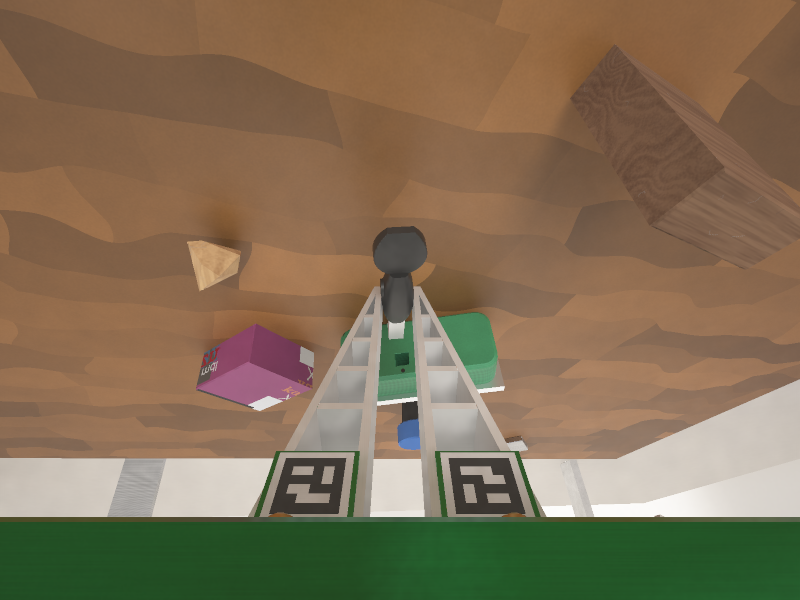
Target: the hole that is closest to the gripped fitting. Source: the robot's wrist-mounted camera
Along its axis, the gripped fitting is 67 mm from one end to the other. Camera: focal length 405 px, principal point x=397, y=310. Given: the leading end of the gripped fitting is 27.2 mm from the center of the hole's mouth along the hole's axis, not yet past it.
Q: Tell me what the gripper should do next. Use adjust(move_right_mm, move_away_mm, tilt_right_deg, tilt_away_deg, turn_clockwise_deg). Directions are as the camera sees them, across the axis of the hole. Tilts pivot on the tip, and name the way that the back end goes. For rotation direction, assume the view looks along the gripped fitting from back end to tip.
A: adjust(-0.2, 1.6, -8, 7, 1)

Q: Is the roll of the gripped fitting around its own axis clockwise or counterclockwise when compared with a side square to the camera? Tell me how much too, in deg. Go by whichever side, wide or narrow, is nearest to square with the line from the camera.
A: Counterclockwise, 8°
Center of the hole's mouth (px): x=402, y=358
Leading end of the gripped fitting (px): x=395, y=332
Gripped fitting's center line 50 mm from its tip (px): x=399, y=264
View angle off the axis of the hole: 29°
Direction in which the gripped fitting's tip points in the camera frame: [-0.03, 0.51, 0.86]
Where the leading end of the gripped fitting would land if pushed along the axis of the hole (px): x=403, y=361
